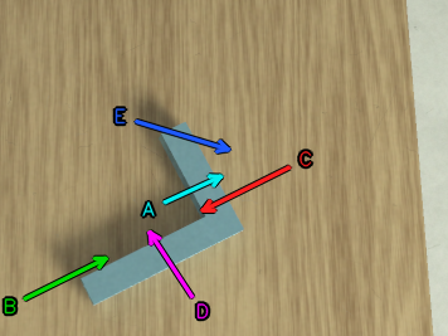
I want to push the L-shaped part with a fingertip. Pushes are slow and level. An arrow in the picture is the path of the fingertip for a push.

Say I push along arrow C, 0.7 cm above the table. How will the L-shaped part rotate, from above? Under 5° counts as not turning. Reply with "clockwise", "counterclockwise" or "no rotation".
no rotation
